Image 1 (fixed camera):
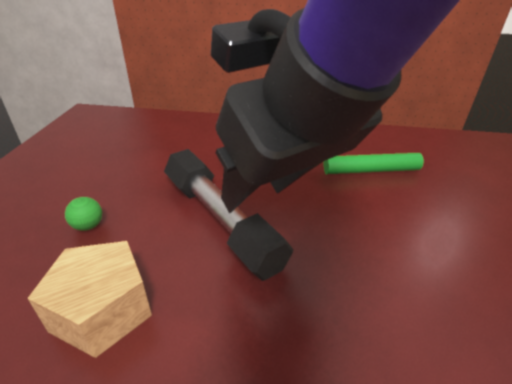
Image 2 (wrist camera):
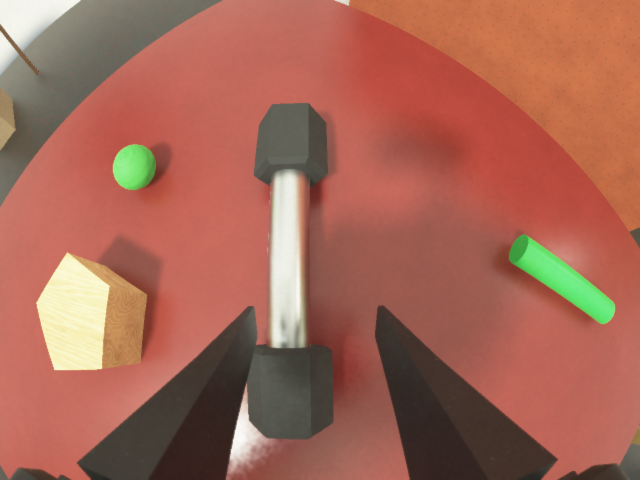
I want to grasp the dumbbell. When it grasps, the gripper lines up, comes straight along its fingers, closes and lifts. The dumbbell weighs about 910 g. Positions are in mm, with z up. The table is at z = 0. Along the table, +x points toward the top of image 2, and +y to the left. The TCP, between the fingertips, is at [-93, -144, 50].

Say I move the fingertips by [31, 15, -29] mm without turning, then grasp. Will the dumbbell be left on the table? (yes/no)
no

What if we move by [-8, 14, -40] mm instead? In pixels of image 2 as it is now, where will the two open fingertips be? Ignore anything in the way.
[247, 333] and [338, 334]

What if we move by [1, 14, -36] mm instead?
[246, 317] and [339, 318]

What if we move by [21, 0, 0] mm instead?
[257, 274] and [374, 274]

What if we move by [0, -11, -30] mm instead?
[286, 320] and [384, 319]

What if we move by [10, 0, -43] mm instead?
[271, 305] and [361, 304]

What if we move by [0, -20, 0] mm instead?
[300, 322] and [417, 318]

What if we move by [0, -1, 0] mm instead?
[258, 321] and [378, 320]
